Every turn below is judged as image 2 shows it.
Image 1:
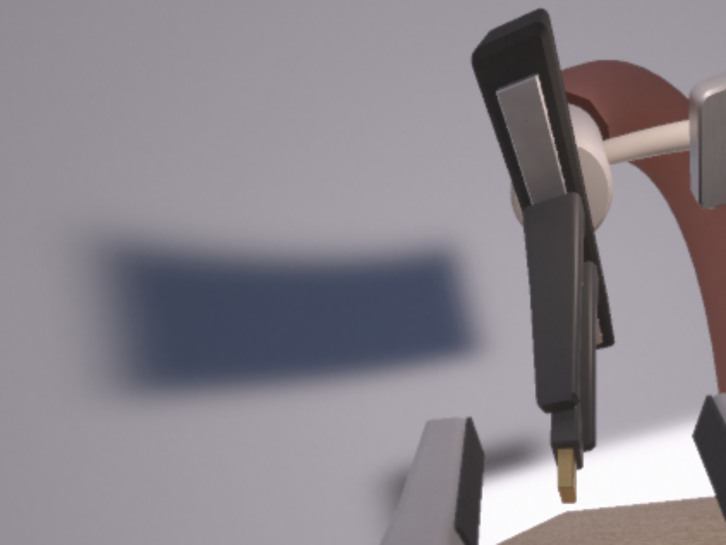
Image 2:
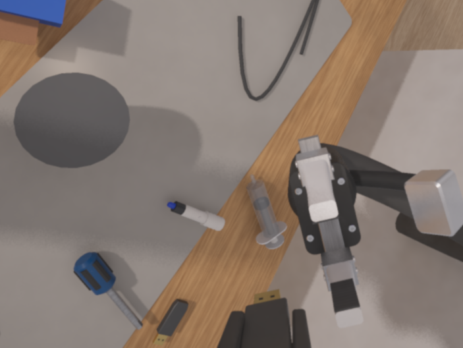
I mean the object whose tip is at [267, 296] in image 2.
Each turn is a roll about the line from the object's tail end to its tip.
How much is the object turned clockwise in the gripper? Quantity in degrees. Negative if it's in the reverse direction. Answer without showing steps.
-8.7
